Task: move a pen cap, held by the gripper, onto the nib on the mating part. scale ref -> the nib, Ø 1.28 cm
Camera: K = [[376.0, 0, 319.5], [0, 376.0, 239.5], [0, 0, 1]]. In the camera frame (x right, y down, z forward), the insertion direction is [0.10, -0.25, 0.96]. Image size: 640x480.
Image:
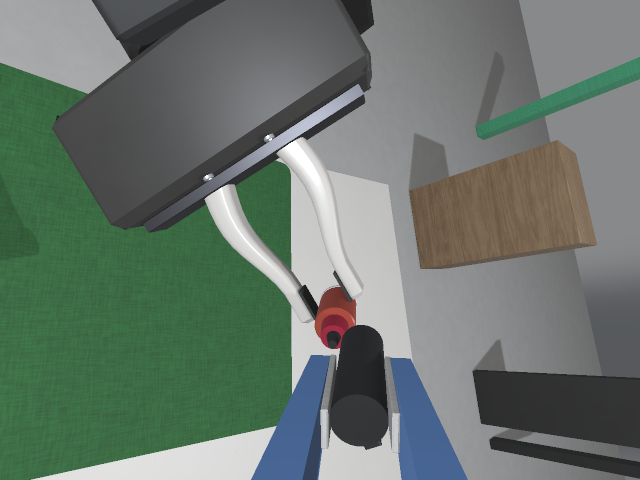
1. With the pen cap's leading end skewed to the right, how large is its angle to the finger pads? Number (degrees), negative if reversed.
1

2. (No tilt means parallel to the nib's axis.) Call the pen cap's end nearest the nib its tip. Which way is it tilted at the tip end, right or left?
right

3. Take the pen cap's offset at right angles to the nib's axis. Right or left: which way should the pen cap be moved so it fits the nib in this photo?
left

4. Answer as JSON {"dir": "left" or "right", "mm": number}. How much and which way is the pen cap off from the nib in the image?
{"dir": "right", "mm": 12}

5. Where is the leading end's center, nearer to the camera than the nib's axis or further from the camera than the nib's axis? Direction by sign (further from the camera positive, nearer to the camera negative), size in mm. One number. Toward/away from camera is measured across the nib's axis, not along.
-2

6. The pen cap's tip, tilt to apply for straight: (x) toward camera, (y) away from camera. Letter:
x

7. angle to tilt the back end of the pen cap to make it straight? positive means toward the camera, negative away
-2°
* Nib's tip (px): [332, 344]
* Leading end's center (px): [362, 343]
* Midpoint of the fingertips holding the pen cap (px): [360, 370]
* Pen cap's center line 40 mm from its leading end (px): [359, 406]
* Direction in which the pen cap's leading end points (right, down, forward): [0.13, -0.21, 0.97]
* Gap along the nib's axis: 1 mm
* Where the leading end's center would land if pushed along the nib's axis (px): [362, 342]
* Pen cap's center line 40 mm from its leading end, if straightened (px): [362, 410]
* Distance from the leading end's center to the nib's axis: 12 mm
